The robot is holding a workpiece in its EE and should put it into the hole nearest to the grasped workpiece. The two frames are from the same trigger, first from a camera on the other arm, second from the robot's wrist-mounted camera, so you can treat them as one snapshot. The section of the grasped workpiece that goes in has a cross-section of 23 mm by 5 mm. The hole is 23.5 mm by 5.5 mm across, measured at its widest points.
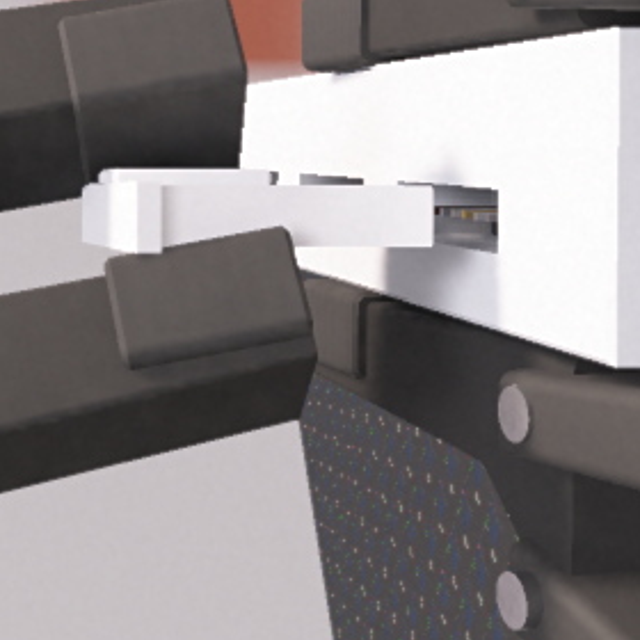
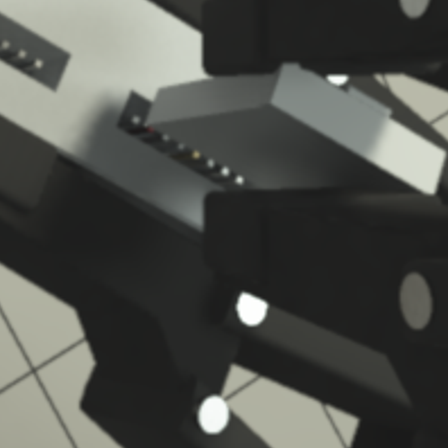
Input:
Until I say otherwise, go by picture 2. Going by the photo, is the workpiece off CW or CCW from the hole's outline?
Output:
It's off 2° CCW.

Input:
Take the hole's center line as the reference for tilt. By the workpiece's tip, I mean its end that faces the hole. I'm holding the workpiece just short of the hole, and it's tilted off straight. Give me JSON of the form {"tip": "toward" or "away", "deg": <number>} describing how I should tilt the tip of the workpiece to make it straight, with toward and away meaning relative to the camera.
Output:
{"tip": "away", "deg": 2}

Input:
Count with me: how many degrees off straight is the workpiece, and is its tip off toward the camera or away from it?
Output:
2 degrees, toward the camera.

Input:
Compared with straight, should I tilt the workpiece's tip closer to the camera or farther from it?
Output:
Farther from the camera.

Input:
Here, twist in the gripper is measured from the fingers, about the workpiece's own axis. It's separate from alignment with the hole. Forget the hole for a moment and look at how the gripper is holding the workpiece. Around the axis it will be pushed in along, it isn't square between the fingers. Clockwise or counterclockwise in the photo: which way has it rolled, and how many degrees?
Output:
clockwise, 26 degrees
